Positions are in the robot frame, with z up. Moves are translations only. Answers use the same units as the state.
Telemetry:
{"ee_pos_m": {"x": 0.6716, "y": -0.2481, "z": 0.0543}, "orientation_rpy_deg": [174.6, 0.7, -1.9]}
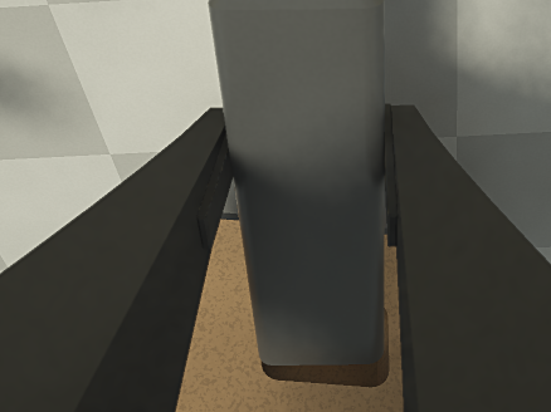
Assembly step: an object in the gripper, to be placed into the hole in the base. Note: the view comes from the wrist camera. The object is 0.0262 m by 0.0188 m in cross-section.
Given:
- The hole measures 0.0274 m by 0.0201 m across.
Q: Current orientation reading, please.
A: [174.6, 0.7, -1.9]
